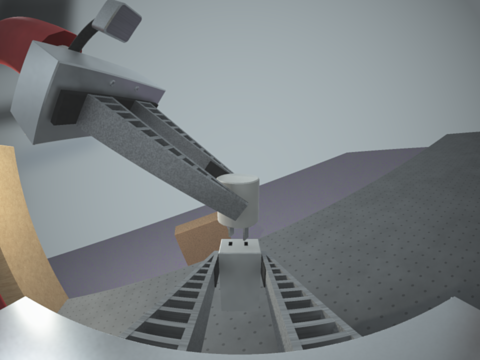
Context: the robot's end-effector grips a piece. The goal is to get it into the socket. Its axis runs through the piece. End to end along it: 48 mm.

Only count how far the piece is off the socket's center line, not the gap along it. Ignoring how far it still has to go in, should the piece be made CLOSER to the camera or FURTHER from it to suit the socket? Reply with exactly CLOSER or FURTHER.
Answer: FURTHER

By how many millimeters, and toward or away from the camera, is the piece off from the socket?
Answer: 5.9 mm toward the camera.

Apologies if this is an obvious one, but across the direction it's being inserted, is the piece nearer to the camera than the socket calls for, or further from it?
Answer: nearer

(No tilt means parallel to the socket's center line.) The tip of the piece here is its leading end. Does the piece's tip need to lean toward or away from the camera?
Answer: It needs to lean toward the camera.

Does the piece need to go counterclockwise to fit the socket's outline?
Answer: Yes

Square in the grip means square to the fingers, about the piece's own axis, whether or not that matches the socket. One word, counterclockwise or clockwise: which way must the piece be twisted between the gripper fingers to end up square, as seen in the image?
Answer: counterclockwise
